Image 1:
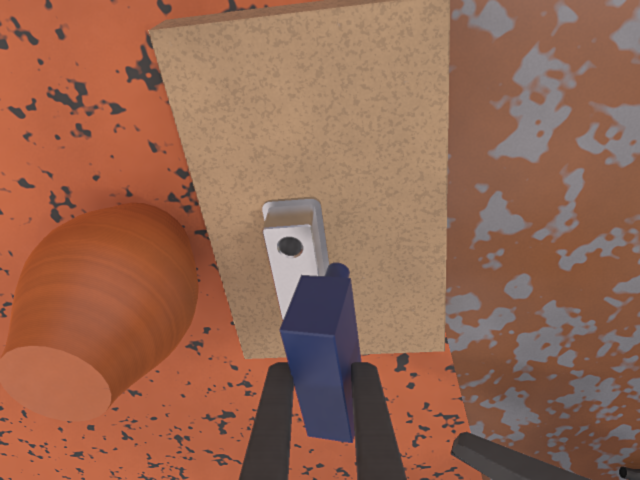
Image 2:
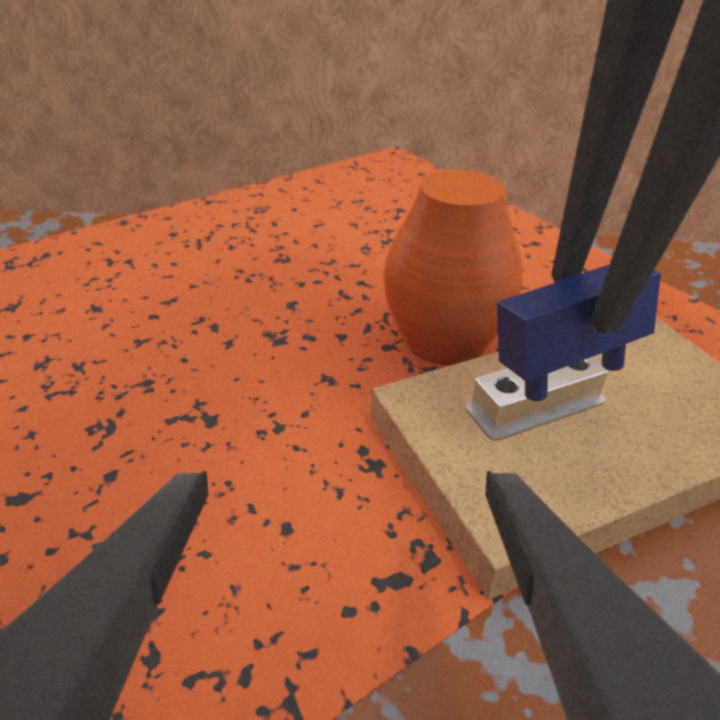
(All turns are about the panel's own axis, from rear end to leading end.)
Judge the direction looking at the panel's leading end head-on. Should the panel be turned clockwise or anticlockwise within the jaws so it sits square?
Anticlockwise
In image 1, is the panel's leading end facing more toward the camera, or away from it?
Away
